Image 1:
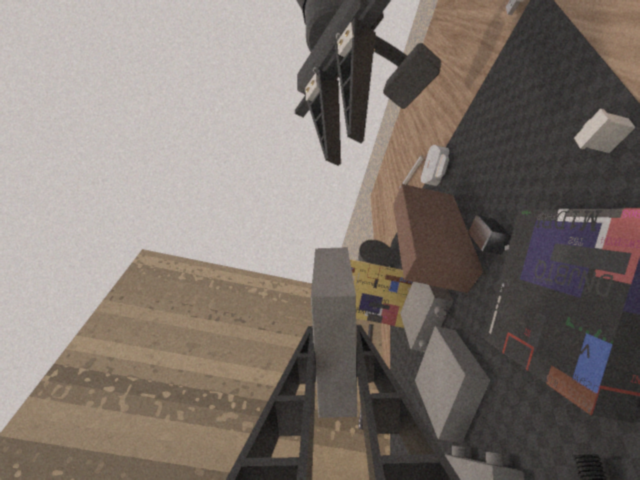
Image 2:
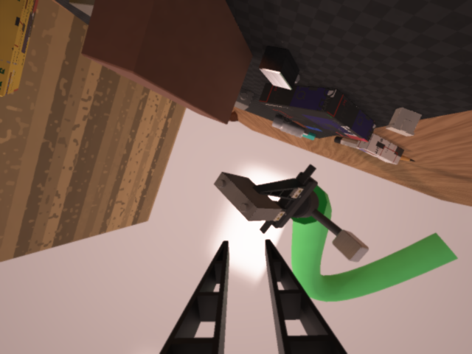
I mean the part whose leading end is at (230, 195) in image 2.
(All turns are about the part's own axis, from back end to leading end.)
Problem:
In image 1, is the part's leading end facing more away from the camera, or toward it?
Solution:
away
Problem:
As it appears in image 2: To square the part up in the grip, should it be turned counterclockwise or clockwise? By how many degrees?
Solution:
0 deg
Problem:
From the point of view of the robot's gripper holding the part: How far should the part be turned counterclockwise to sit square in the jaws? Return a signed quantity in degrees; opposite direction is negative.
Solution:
0
